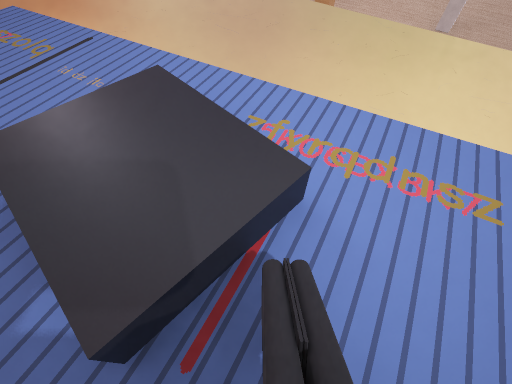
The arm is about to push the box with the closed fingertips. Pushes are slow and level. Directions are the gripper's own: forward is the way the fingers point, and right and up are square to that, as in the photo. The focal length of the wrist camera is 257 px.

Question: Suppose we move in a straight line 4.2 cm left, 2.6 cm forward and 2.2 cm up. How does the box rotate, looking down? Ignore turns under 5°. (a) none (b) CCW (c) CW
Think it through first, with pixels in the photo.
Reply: The push goes from (284, 286) to (182, 202).
In the photo, it goes mostly left.
The center of mass is at (145, 171).
The push's line passes through the center of mass.
Pushing left, through the center of mass, slides it with almost no turn.
Answer: a

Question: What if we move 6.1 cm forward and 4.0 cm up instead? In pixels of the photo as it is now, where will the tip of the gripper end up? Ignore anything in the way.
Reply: (276, 153)

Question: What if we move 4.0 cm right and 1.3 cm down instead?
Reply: (396, 319)
